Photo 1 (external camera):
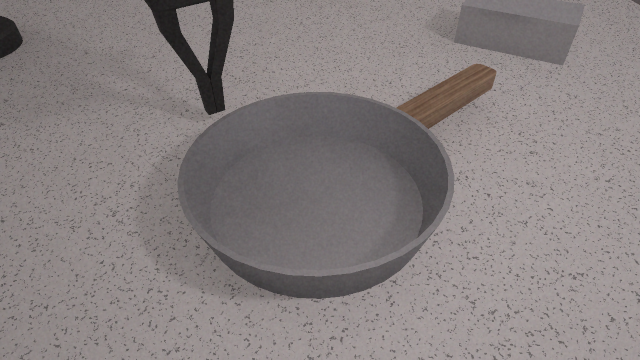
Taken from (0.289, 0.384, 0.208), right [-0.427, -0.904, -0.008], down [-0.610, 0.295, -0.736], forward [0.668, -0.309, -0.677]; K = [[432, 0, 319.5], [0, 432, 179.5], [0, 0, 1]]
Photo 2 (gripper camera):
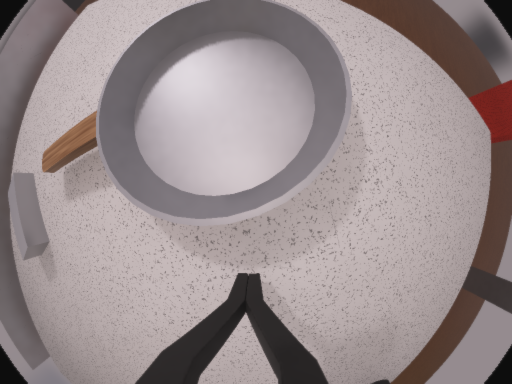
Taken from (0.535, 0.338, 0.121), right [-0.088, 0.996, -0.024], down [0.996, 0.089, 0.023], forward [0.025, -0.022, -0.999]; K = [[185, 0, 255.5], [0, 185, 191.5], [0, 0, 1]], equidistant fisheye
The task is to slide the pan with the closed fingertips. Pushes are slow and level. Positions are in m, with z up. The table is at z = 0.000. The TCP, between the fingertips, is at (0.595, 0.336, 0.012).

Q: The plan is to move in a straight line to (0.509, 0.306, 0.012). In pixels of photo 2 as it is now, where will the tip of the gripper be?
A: (211, 141)

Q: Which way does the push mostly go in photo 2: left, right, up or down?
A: up

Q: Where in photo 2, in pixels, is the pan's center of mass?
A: (202, 94)

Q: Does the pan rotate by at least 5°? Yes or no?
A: No

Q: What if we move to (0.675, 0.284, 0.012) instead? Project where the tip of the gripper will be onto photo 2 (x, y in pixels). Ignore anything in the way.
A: (183, 344)

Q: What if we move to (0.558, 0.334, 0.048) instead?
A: (246, 242)

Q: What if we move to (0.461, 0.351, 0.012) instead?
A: (289, 78)

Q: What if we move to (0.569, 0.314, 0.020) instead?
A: (213, 241)

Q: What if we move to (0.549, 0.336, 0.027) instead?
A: (254, 213)
